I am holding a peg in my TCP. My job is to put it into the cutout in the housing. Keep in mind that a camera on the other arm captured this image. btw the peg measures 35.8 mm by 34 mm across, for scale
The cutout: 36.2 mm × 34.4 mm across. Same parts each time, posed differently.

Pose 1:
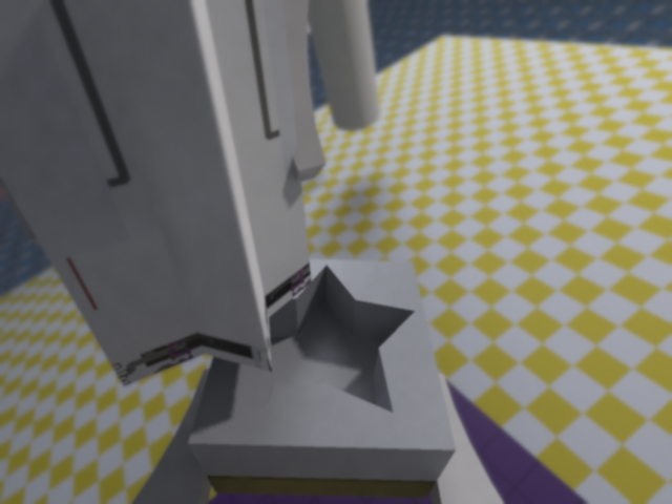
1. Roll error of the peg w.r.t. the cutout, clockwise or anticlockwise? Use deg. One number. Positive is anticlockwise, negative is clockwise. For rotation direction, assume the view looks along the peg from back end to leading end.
+5
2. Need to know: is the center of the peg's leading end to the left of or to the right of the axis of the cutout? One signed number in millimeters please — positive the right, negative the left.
-19
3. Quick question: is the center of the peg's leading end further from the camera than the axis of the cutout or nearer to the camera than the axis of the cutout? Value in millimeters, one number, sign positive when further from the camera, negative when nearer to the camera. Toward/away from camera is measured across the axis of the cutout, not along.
+5
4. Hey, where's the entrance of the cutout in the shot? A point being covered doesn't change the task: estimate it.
[325, 332]
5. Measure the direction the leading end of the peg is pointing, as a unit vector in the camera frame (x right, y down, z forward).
[0.06, 0.82, 0.57]

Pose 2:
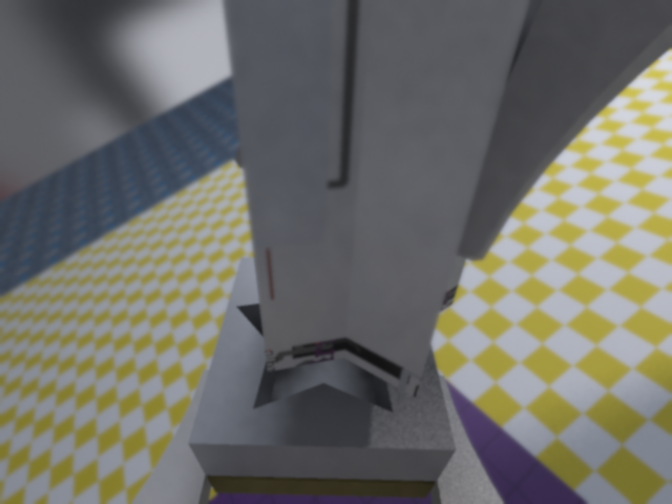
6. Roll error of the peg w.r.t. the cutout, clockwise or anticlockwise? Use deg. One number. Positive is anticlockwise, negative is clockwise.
-10
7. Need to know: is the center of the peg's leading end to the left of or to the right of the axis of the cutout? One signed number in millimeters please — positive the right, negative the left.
+5
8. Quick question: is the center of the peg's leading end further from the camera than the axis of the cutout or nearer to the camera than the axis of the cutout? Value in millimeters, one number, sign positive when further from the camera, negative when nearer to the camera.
0
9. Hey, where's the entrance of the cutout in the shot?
[325, 332]
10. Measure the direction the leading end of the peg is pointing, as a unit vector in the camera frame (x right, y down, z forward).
[-0.02, 0.80, 0.60]

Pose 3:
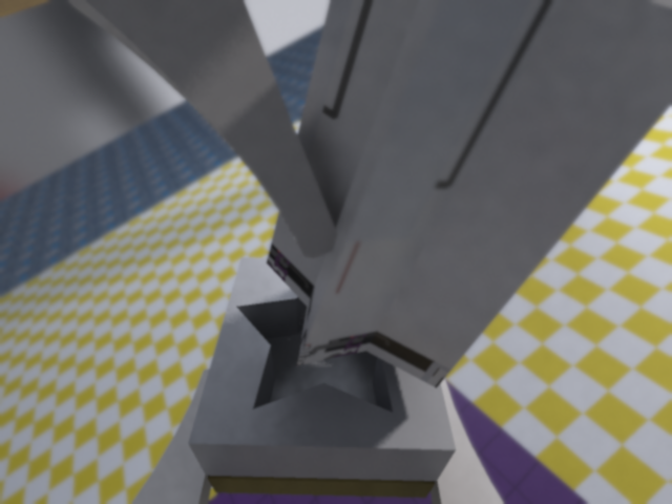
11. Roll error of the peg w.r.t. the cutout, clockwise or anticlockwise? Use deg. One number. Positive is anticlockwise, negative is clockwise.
+1
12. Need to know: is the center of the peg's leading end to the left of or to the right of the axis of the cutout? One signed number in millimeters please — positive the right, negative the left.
+6
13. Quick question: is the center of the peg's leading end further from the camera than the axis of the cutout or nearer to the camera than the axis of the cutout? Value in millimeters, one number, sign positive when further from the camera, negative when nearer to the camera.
+2
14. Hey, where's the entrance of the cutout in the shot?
[325, 332]
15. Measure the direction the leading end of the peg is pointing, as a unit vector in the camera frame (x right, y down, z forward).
[-0.28, 0.75, 0.59]

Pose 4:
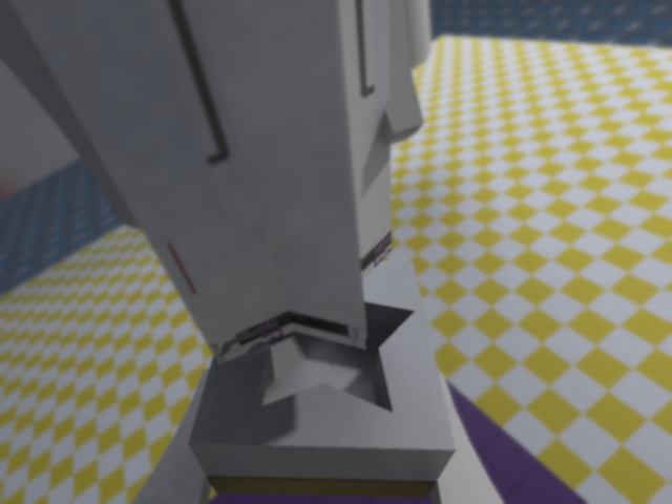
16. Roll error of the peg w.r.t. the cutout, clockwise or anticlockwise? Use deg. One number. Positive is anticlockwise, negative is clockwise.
+3
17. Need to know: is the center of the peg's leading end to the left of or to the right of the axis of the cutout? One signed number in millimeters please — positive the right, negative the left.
-5
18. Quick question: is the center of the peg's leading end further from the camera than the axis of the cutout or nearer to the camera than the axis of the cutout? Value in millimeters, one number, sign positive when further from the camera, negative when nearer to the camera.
+3
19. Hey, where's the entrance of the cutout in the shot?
[325, 332]
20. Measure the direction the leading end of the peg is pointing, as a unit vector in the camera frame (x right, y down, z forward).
[0.12, 0.74, 0.66]

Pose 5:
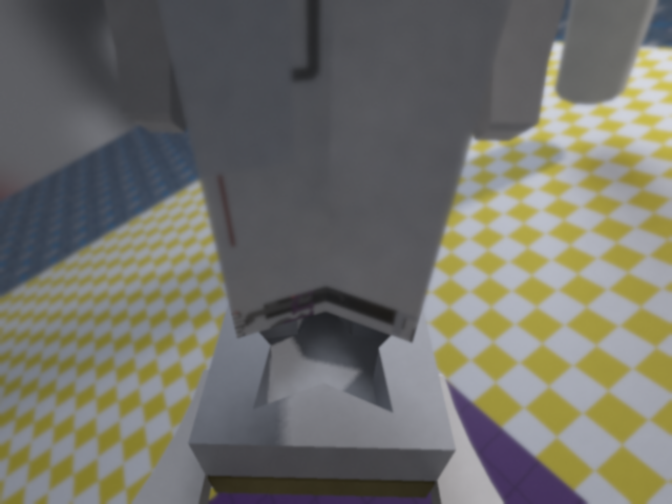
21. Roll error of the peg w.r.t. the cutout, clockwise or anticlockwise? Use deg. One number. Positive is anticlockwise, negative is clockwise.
0
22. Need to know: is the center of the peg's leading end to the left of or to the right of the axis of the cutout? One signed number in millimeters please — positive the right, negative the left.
0
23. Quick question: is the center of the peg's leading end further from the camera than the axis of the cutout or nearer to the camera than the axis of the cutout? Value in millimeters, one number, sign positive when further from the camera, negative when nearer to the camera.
0
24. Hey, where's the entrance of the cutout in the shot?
[325, 332]
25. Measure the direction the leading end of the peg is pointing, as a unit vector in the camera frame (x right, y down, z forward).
[-0.02, 0.75, 0.66]

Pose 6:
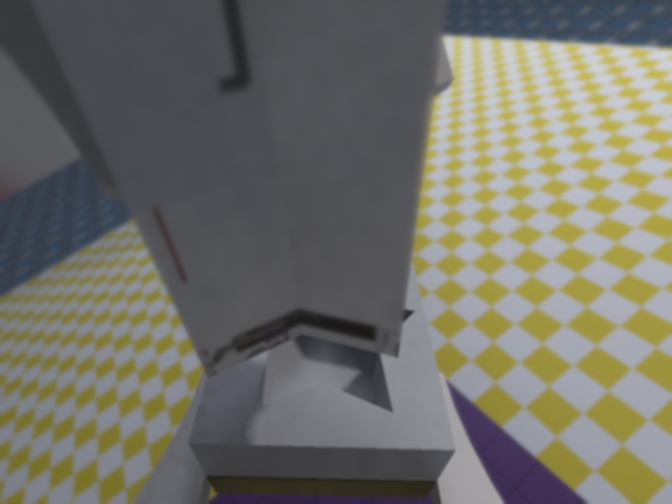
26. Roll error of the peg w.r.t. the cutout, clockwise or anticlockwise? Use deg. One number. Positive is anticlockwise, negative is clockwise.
+6
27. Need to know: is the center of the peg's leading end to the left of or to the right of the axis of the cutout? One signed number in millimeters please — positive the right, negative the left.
-4
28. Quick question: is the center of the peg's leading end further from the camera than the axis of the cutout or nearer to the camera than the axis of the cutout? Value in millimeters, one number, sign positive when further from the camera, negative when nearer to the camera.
-4
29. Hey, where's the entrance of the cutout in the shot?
[325, 332]
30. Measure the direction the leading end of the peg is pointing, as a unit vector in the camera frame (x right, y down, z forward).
[0.05, 0.76, 0.65]

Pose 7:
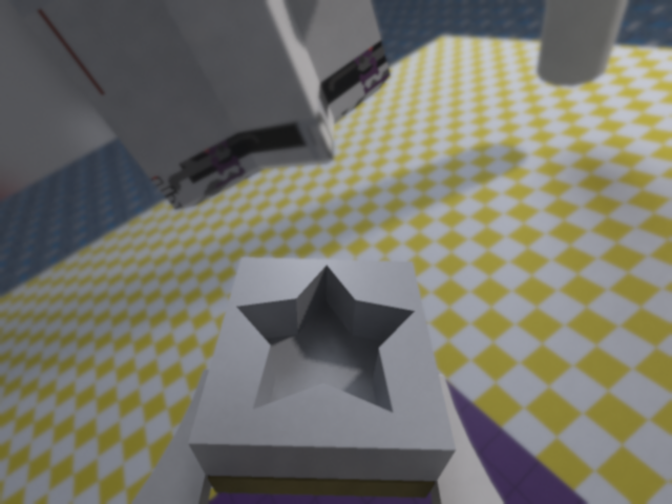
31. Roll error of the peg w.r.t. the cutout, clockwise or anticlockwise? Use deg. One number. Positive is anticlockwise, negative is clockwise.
-5
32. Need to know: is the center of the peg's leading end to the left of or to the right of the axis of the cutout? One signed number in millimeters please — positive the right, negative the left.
-7
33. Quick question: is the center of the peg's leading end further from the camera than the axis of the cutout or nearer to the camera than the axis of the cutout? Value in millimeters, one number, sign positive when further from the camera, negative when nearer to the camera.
+11
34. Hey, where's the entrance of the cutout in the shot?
[325, 332]
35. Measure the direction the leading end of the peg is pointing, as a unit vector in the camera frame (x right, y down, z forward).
[0.38, 0.71, 0.60]

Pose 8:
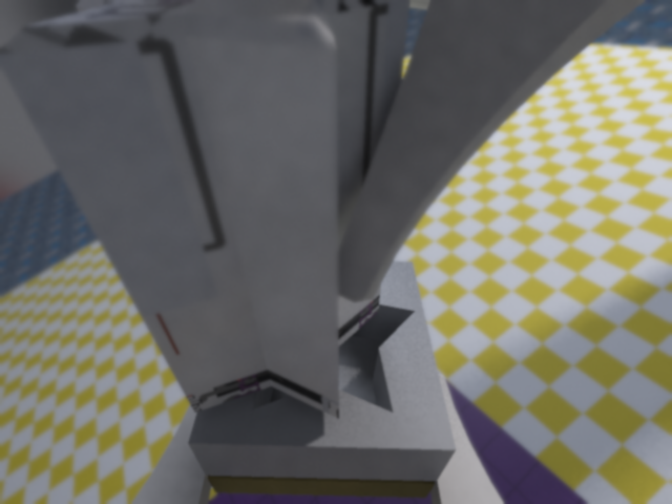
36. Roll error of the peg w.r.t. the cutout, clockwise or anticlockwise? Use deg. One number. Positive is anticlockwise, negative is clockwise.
-2
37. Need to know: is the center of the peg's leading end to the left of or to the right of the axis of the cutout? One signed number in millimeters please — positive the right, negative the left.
-8
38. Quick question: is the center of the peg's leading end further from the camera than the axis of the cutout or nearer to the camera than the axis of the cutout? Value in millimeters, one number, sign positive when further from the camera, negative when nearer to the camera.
-1
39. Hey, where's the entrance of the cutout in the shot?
[325, 332]
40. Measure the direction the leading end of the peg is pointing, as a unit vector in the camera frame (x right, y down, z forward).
[0.03, 0.75, 0.66]
